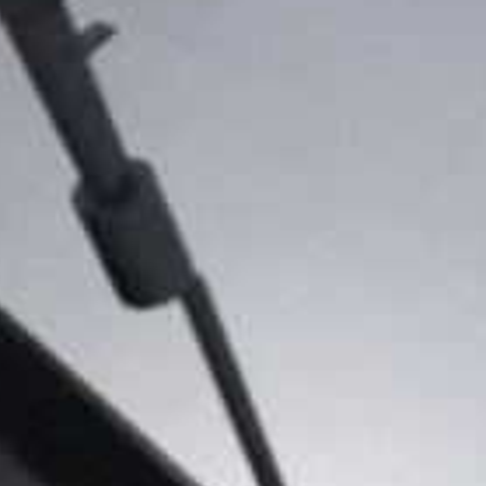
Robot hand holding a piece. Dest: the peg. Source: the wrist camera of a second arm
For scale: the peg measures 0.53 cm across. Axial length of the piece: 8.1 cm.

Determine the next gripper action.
Move the piece 5 mm right. Then guide it straight on.
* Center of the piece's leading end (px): x=156, y=281
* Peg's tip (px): x=190, y=284
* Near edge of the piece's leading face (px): x=165, y=306
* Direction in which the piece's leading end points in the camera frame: [0.27, 0.74, 0.62]
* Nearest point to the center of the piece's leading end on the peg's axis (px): x=185, y=271
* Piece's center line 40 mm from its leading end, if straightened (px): x=69, y=77
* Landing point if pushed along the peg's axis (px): x=161, y=294
